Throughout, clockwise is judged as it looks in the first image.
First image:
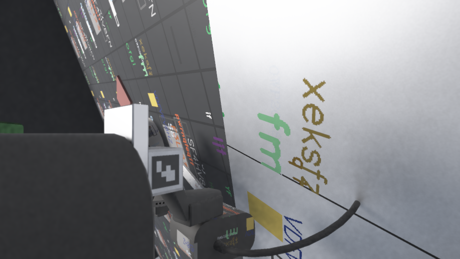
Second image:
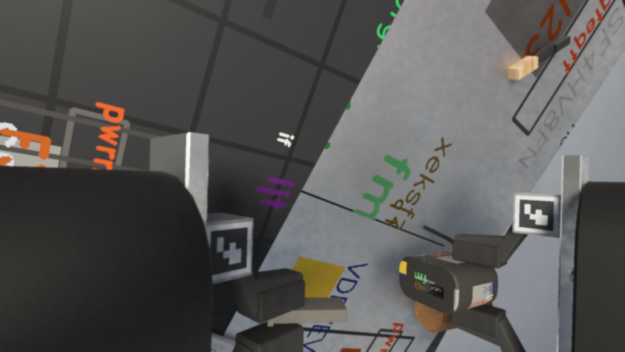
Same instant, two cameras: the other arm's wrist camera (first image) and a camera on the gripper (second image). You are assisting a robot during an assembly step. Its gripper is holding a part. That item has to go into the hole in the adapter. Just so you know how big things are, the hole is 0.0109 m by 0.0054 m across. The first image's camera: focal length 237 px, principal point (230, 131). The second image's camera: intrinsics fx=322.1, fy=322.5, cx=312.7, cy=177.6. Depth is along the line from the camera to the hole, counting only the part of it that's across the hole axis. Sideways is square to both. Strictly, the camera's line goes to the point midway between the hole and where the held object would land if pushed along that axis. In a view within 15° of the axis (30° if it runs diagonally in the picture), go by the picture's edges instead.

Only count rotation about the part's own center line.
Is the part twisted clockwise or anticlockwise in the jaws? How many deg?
Anticlockwise, 5.3°
